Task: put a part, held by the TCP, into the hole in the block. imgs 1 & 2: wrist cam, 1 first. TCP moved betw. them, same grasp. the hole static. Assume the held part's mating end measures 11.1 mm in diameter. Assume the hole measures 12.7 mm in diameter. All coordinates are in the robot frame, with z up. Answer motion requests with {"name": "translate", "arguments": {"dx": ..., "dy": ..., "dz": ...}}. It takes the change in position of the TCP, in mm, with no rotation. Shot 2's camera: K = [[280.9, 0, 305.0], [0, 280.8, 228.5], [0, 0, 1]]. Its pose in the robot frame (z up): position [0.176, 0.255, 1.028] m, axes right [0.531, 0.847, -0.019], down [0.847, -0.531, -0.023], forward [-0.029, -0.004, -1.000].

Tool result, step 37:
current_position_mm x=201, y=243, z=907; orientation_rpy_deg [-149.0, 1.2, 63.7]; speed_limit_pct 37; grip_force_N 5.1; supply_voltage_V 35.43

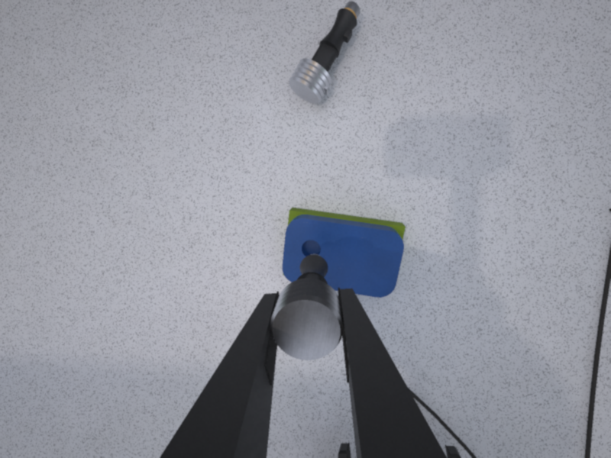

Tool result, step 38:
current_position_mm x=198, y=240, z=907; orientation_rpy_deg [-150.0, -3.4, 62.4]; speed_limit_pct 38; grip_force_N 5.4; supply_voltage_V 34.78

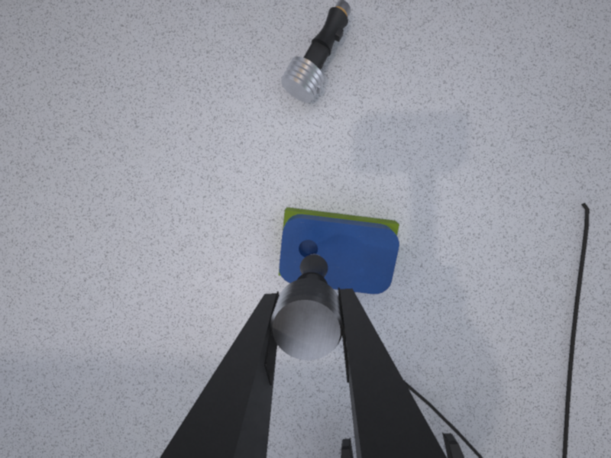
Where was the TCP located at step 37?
x=201, y=243, z=907

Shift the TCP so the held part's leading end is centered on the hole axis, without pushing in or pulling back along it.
{"name": "translate", "arguments": {"dx": -3, "dy": -3, "dz": 0}}
